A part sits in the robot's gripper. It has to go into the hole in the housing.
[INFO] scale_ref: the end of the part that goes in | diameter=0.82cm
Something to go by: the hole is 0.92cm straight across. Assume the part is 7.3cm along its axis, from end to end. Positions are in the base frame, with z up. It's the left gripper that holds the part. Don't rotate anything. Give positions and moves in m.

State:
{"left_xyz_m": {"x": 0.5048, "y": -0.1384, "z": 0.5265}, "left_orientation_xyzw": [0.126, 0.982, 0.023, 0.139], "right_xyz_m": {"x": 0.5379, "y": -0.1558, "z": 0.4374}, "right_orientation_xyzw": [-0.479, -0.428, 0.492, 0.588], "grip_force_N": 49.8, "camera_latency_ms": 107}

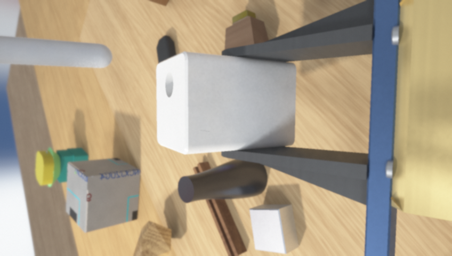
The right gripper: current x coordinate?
0.5379
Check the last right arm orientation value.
[-0.479, -0.428, 0.492, 0.588]
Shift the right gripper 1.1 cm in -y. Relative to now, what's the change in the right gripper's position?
{"x": 0.0000, "y": -0.0110, "z": 0.0000}
